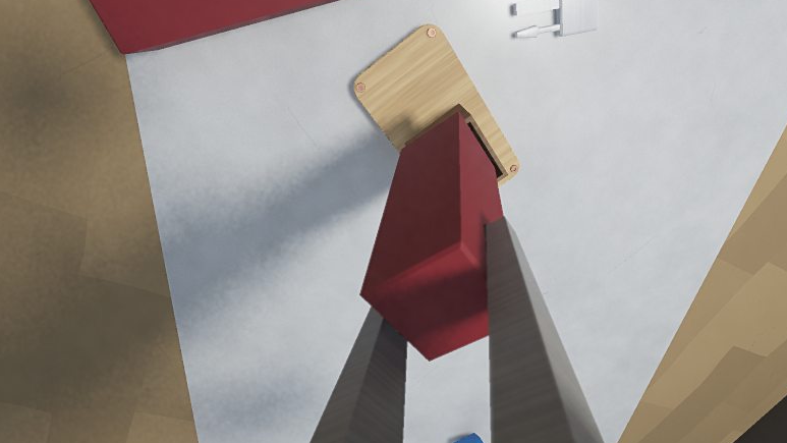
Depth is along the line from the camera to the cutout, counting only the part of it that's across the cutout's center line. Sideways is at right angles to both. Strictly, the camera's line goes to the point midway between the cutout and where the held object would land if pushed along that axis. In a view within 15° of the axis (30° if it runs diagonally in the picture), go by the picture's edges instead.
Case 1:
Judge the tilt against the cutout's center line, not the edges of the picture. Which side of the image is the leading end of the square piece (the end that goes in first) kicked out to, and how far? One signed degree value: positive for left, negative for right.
-11.8°
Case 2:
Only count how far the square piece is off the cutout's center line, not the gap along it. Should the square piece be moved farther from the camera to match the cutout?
Yes
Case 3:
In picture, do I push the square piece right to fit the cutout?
Yes
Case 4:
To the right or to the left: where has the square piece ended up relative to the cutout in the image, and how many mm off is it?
To the left, 2.6 mm
